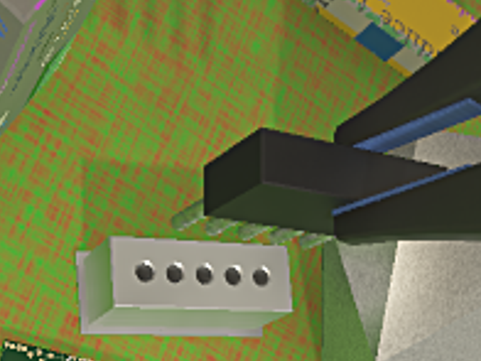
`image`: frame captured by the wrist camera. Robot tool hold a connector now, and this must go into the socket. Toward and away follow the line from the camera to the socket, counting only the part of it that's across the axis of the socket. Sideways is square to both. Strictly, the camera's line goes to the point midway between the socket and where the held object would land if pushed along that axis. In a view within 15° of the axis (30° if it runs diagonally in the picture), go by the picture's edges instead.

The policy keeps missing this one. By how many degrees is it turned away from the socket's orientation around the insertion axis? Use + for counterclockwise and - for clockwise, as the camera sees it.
-3°

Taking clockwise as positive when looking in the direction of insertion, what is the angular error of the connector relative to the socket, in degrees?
3°

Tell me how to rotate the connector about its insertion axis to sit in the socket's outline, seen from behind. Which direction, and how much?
Counterclockwise, 3 degrees

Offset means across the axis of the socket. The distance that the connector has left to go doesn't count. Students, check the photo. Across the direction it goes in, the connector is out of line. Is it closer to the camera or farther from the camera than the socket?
Closer

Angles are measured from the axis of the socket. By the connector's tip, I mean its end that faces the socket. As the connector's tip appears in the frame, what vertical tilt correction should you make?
Tip tilted down
